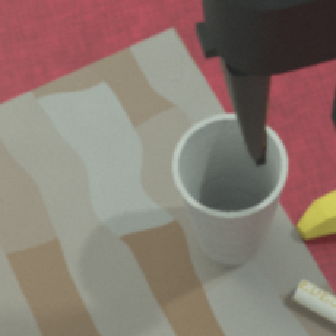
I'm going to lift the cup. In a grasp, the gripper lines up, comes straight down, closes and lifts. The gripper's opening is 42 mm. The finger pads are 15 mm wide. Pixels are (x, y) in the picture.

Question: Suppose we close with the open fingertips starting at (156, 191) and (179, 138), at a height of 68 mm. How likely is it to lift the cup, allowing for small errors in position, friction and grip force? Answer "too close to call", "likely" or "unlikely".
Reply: unlikely
